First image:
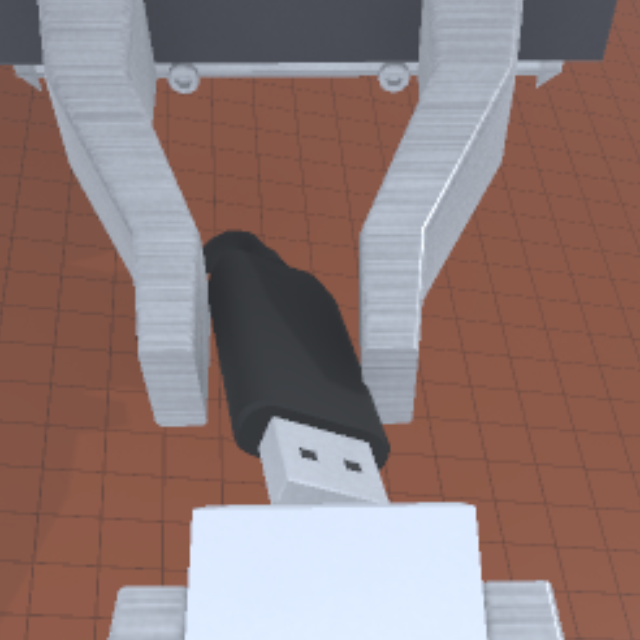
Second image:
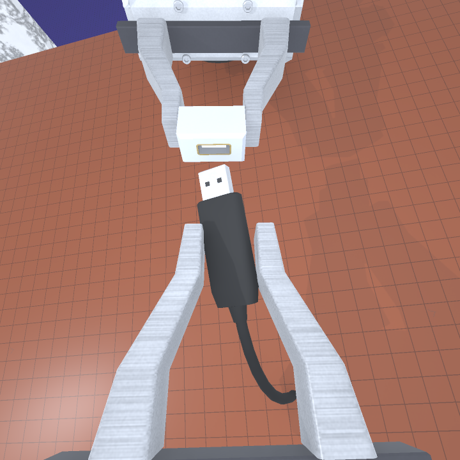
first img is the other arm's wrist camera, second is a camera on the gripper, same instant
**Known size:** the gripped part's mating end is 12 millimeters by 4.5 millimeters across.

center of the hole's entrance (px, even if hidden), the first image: (328, 537)
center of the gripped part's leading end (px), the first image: (331, 508)
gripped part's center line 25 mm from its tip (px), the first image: (297, 385)
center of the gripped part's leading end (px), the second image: (213, 169)
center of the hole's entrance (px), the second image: (214, 149)
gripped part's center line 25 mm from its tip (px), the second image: (224, 230)
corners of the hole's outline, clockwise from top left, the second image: (197, 145), (229, 144), (229, 153), (199, 154)
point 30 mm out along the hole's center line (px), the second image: (213, 216)
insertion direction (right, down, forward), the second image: [-0.02, -0.90, 0.44]
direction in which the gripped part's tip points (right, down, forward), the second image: [-0.18, -0.98, 0.13]
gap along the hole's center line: 6.5 mm
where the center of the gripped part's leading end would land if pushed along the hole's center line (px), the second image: (213, 157)
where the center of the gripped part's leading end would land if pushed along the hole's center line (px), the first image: (332, 560)
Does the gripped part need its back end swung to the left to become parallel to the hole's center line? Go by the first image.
no
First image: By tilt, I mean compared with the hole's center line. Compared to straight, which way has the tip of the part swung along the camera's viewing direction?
Toward the camera
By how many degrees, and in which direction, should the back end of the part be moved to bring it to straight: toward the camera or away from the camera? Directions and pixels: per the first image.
19°, toward the camera
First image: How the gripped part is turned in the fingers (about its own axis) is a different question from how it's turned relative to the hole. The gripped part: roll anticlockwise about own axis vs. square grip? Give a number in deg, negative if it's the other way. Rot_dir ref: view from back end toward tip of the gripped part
24
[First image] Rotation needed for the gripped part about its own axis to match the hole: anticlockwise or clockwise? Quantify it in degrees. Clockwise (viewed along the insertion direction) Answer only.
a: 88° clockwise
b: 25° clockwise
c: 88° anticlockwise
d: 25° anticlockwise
b
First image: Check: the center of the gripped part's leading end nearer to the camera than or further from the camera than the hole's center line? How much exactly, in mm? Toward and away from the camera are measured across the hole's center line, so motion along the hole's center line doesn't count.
4.4 mm further
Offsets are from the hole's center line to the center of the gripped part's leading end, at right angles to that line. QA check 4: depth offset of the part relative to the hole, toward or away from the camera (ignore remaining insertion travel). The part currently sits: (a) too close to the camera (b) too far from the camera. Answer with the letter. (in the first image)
b
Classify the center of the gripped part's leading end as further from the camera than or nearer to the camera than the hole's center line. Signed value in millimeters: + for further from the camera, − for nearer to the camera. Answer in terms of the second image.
4.4
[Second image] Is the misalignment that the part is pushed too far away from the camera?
Yes
